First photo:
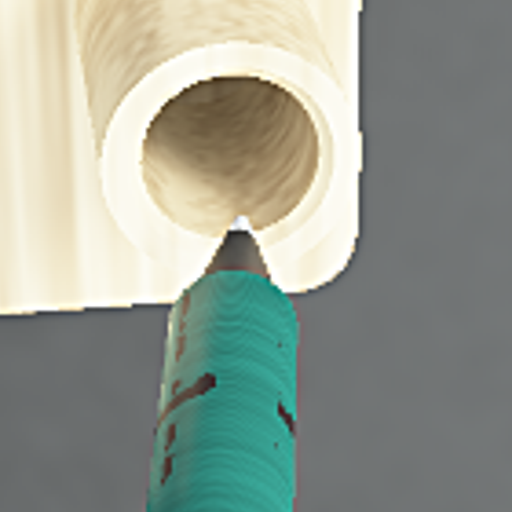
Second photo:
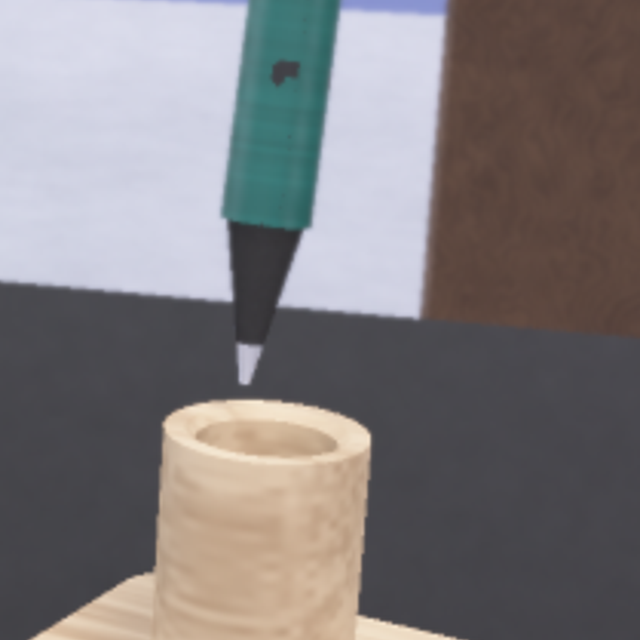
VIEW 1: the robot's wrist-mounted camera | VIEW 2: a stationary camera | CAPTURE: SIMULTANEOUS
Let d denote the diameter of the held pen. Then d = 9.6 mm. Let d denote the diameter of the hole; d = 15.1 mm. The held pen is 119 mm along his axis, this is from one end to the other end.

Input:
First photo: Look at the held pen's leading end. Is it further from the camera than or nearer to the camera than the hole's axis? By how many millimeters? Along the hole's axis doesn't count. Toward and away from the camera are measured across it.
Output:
Further, 3 mm
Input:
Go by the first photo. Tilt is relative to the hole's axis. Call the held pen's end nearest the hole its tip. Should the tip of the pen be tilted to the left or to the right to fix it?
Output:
The tip should be tilted to the left.
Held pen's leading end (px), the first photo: (241, 220)
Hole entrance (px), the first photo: (231, 163)
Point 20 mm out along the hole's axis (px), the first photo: (265, 278)
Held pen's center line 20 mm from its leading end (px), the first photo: (231, 346)
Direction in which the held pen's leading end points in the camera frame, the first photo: [0.00, -0.42, 0.91]
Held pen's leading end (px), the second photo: (244, 384)
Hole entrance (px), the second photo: (267, 431)
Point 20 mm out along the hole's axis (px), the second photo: (280, 245)
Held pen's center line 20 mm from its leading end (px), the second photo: (269, 193)
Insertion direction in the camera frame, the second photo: [-0.06, 0.97, 0.25]
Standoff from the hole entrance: 5 mm
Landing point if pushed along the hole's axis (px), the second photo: (241, 426)
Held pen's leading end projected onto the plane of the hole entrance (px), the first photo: (234, 194)
